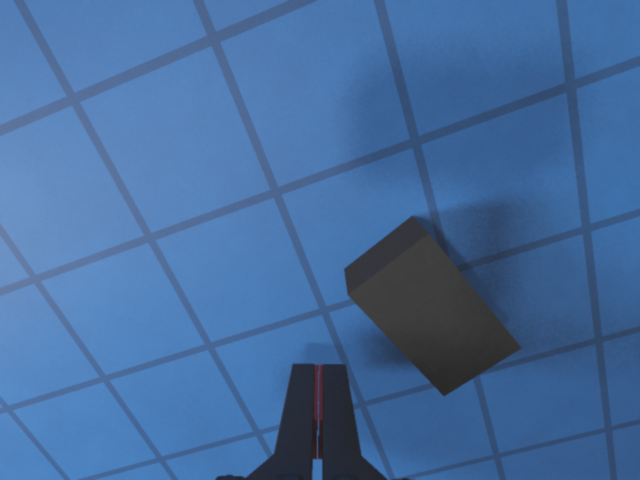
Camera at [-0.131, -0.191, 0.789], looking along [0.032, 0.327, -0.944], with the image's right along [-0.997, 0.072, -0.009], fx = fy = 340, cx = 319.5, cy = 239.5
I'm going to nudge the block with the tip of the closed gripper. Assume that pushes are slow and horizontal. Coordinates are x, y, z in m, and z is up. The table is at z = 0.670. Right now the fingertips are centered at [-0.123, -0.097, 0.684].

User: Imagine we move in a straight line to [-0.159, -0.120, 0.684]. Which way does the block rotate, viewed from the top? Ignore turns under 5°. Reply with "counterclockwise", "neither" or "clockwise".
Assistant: neither

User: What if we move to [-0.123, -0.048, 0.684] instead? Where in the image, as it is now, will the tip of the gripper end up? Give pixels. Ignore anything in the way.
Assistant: [327, 475]
